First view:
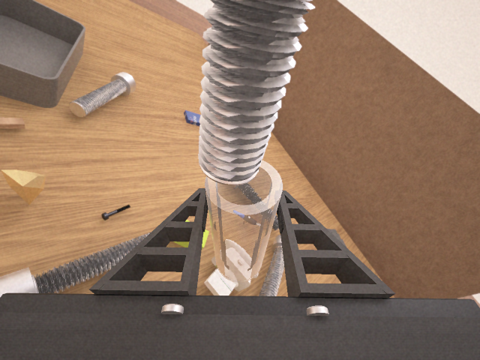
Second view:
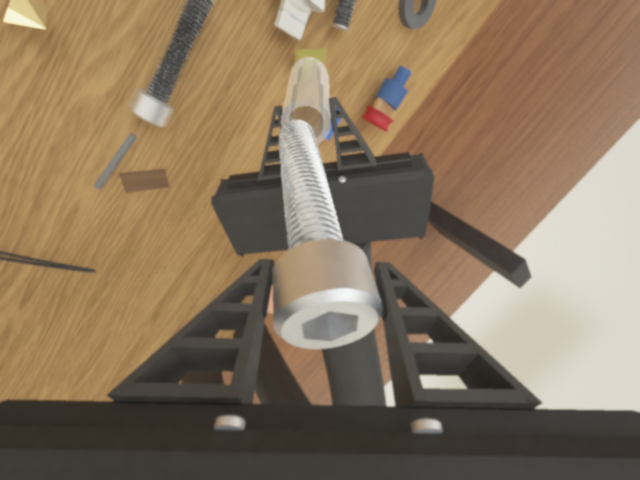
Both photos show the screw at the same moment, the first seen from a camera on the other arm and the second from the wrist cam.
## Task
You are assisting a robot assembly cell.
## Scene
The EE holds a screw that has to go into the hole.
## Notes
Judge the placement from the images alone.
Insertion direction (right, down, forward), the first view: [-0.03, 0.67, 0.74]
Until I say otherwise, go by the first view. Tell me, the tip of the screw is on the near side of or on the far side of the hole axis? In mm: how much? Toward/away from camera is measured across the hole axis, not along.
Near side, 1.4 mm
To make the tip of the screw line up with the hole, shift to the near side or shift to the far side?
Far side
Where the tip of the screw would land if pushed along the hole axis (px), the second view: (297, 127)
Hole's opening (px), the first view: (243, 182)
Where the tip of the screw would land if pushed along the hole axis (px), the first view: (229, 184)
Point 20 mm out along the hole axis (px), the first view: (246, 136)
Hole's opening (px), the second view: (305, 124)
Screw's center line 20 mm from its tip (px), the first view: (239, 107)
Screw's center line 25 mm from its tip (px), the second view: (300, 160)
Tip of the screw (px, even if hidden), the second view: (296, 136)
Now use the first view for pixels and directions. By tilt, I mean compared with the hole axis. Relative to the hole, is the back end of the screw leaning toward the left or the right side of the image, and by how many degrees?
Toward the right side, 8 degrees
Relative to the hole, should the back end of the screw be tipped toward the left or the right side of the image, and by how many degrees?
Toward the left side, 8 degrees
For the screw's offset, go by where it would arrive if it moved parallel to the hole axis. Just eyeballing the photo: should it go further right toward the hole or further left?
It should go further right.
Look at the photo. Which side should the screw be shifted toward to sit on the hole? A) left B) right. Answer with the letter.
B
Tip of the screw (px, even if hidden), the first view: (229, 163)
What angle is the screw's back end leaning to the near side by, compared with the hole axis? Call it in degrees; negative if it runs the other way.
-1
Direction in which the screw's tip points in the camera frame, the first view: [-0.17, 0.67, 0.73]
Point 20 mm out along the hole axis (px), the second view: (304, 142)
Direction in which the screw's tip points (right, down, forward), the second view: [-0.14, -0.71, 0.69]
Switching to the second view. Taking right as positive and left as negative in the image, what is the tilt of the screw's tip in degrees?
-8°
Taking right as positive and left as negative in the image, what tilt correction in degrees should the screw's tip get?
8°
